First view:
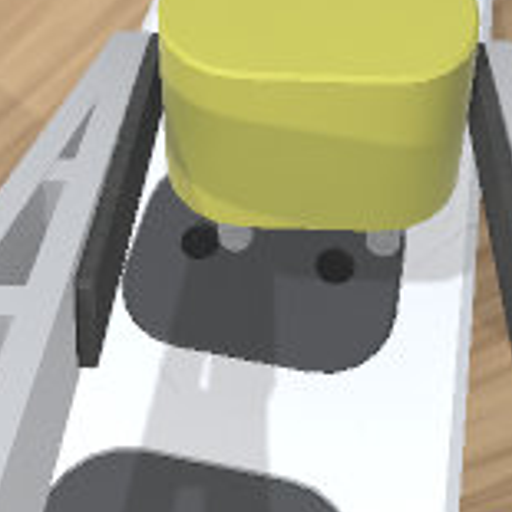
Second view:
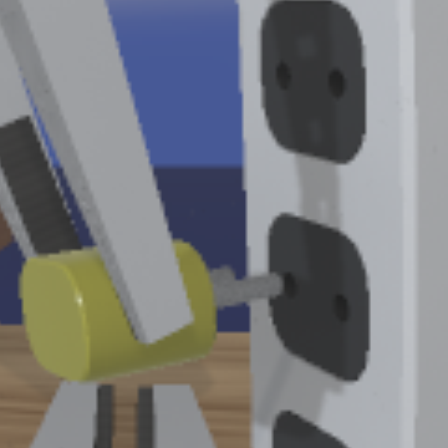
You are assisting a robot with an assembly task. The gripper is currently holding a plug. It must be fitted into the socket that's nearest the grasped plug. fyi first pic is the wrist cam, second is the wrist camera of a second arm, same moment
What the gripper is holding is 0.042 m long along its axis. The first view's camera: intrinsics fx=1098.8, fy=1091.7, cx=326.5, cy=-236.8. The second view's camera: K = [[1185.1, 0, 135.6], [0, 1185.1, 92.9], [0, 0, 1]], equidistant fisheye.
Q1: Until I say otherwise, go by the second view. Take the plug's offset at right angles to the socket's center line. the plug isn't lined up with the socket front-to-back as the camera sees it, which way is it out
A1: back, away from the camera
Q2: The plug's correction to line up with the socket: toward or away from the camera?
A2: Toward
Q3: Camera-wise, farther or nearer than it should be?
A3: Farther
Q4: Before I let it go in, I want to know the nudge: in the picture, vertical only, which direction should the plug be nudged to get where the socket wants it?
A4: Down
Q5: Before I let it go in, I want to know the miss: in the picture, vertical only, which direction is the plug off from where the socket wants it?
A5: Up
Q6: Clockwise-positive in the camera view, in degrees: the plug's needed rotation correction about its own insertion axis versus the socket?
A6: 9°
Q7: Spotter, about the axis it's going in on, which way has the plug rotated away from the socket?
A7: Counterclockwise
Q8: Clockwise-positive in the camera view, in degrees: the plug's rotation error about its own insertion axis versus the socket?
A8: -9°
